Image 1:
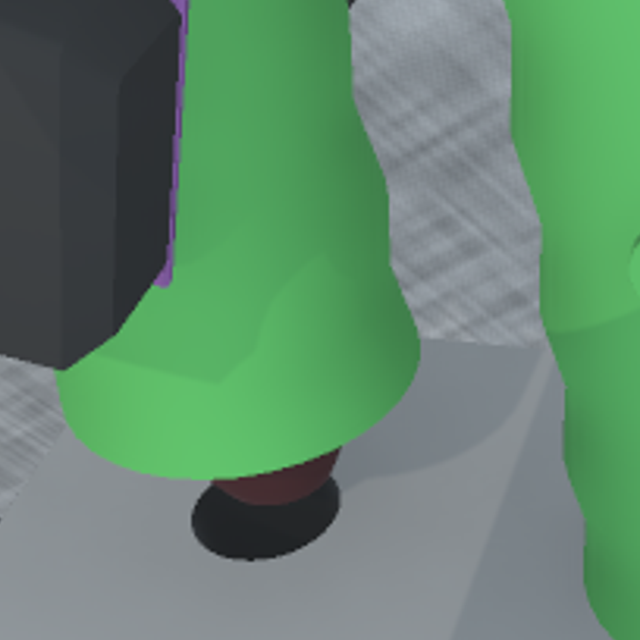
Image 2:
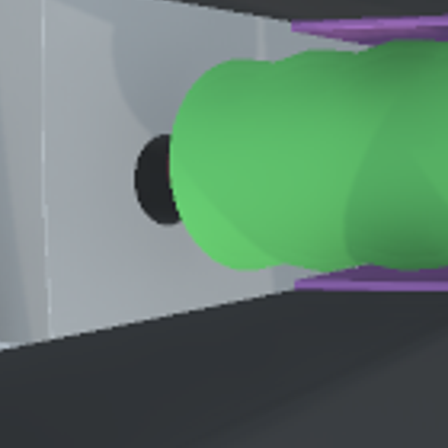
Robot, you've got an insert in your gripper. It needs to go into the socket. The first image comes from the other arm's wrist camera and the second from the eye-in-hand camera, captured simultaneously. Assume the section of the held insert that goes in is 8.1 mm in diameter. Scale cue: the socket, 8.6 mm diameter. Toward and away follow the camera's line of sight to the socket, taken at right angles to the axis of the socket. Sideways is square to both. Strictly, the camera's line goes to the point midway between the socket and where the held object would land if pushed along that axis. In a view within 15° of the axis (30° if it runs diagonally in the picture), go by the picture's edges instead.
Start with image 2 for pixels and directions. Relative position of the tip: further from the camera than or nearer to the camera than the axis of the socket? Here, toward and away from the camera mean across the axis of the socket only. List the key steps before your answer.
Image 2: tip at [191, 168], socket at [168, 179]
Image 1: tip at [278, 468], socket at [266, 508]
Let g be the gap along the axis, d the offset away from image 2's camera, and s the offset downward in image 2
s ≈ -1.1 mm
In image 2 it looks 2.3 mm out along the axis: 0.65 g + 0.76 d = 2.3
In image 1 it looks 2.0 mm out along the axis: 0.74 g - 0.39 d - 0.55 s = 2.0
Solving: g = 2.4 mm, d = 1.0 mm
Final answer: Further

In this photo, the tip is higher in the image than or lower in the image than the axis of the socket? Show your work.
Tip at [191, 168], socket at [168, 179]
Gap along the axis ≈ 2.4 mm
Pushed straight in, it lands at [175, 168]
Its miss has a component of 11.5 px toward the top of the picture
Scale that way ≈ 10.7 px/mm
Offset = 11.5 / 10.7 = 1.1 mm
Final answer: Higher

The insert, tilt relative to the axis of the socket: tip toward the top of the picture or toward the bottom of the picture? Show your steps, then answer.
Tip at [191, 168]
30 mm back along its center line: [432, 153]
If it were straight, that would be at [433, 166]
The difference has a component of 12.6 px toward the top of the picture
At about 12.44 px/mm, that's 12.6 / 12.44 = 1.0 mm
Its tail end leans asin(1.0 / 30) = 2° that way, so its tip points toward the bottom of the picture
Final answer: Down
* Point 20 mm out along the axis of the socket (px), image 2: [316, 179]
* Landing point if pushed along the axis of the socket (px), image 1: [288, 497]

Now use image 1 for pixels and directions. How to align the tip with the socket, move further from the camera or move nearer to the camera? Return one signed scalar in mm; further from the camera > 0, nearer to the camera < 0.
-0.4
